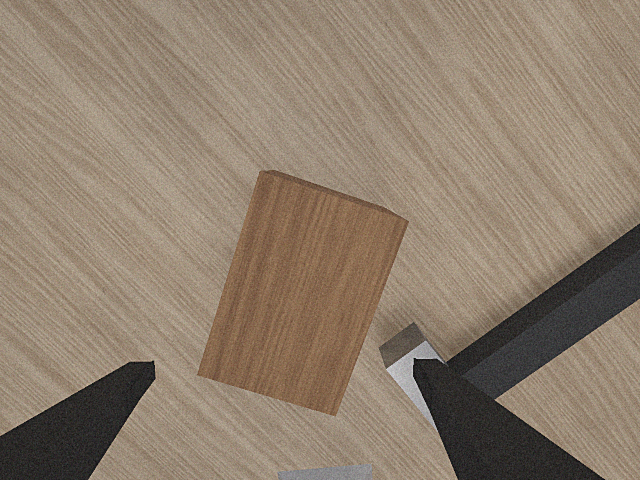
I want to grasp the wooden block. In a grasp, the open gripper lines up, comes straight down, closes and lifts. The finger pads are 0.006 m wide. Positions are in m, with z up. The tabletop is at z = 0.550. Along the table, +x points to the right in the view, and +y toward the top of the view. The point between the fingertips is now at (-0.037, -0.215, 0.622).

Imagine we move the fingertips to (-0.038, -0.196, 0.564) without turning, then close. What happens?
It's held firmly, and lifts cleanly.
